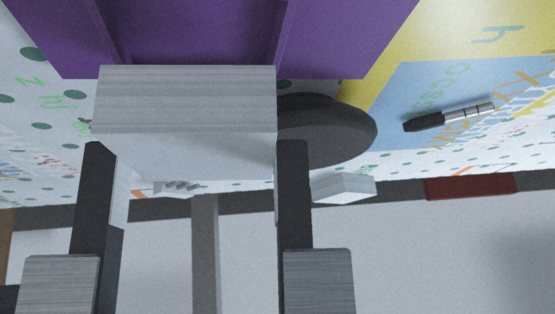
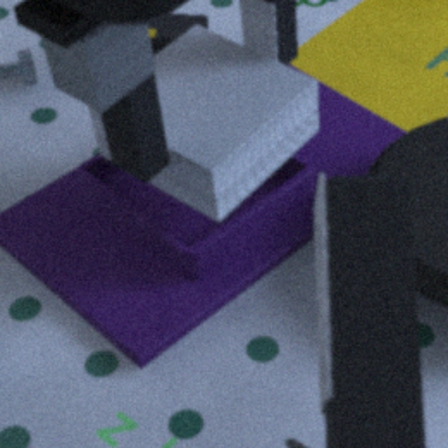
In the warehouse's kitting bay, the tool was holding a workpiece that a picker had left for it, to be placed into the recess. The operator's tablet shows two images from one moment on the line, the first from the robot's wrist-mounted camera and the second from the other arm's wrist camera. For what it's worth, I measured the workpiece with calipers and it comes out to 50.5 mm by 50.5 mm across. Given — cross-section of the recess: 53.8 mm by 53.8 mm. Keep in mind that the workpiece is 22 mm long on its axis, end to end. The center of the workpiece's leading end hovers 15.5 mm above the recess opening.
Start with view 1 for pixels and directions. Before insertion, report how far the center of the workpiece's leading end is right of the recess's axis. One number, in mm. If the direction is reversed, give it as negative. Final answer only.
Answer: 1

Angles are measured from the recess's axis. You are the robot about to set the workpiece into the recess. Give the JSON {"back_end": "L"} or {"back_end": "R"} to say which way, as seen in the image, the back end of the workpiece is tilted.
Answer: {"back_end": "L"}

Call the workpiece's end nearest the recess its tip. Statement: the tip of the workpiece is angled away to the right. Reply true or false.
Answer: true

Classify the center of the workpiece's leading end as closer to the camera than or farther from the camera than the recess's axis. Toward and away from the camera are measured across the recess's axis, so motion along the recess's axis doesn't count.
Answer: farther

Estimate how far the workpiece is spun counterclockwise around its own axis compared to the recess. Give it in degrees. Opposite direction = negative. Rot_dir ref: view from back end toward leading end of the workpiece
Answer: 6

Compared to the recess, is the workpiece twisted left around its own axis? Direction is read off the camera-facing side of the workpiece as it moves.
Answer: yes

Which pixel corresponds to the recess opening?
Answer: (199, 53)

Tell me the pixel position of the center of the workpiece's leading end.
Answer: (202, 104)

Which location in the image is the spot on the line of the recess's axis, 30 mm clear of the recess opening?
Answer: (201, 132)

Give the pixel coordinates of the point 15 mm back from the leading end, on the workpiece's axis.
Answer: (200, 143)

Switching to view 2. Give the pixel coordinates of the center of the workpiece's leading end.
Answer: (210, 143)

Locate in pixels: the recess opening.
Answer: (195, 167)

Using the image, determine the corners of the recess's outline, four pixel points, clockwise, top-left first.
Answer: (83, 168), (200, 98), (307, 166), (189, 248)

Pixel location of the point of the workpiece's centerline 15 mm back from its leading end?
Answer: (205, 108)

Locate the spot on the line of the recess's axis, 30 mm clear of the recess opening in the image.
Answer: (189, 97)

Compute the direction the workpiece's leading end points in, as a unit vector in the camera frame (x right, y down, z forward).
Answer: [0.02, 0.67, 0.74]

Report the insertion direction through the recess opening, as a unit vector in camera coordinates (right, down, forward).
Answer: [-0.02, 0.71, 0.71]

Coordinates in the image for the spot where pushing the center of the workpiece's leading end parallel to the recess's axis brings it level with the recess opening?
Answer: (213, 178)

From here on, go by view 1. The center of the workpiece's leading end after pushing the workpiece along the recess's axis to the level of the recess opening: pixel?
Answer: (201, 66)

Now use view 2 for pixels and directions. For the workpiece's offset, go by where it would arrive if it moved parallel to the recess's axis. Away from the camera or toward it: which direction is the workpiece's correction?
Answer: Away from the camera.

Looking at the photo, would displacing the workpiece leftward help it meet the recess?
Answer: Yes

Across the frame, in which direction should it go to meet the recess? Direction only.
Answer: left
